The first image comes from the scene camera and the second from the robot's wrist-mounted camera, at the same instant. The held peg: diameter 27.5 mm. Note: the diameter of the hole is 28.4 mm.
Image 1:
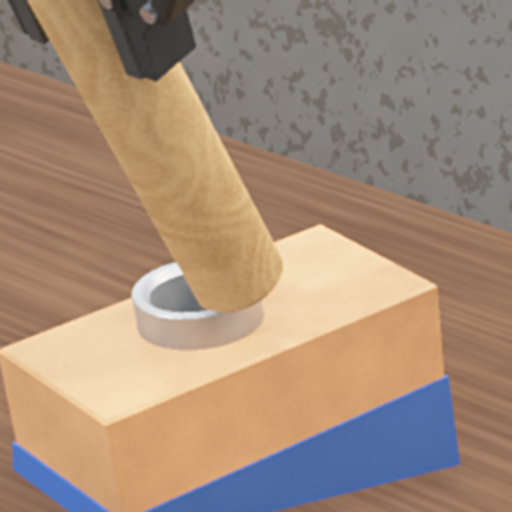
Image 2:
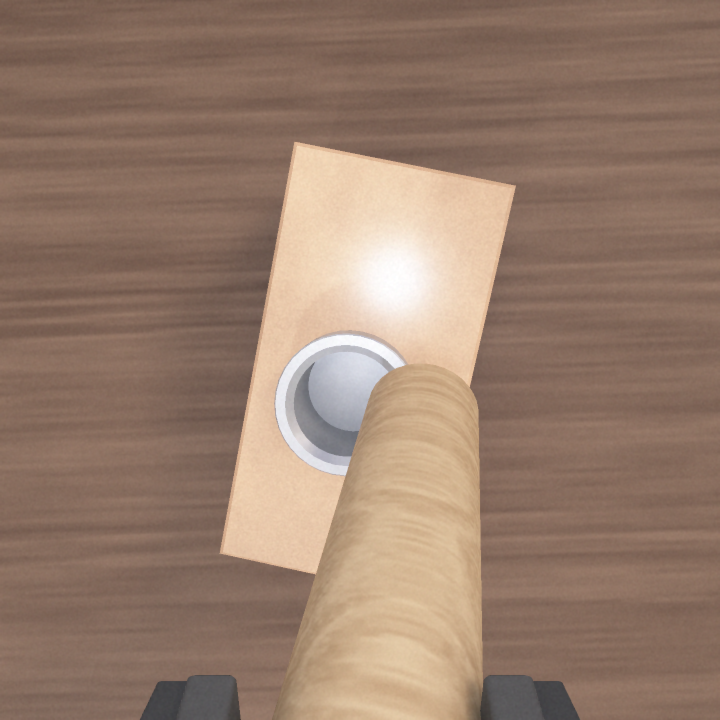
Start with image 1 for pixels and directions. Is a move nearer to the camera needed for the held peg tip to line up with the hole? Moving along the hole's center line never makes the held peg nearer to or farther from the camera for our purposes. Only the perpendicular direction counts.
No

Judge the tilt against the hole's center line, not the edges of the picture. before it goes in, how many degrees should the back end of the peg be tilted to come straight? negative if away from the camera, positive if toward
-8°

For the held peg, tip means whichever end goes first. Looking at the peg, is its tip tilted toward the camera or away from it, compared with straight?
away

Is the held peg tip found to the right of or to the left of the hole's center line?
Right

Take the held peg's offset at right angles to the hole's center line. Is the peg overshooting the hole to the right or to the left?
right

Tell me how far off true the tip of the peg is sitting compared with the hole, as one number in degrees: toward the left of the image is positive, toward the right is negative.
-18°
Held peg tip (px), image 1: [242, 285]
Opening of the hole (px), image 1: [196, 287]
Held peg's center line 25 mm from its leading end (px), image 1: [207, 219]
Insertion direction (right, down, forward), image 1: [0.04, 0.81, 0.58]
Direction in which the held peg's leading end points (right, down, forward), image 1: [0.31, 0.65, 0.69]
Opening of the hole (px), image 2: [346, 406]
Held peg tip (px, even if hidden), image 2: [422, 409]
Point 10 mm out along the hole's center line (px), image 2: [343, 414]
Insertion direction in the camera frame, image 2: [0.05, -0.12, 0.99]
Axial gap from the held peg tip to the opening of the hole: 6.0 mm
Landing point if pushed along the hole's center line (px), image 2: [421, 404]
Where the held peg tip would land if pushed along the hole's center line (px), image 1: [245, 303]

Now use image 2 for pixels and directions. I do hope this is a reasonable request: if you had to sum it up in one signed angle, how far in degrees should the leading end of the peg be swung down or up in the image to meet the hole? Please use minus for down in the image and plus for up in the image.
-18°

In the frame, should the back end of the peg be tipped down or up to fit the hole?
up
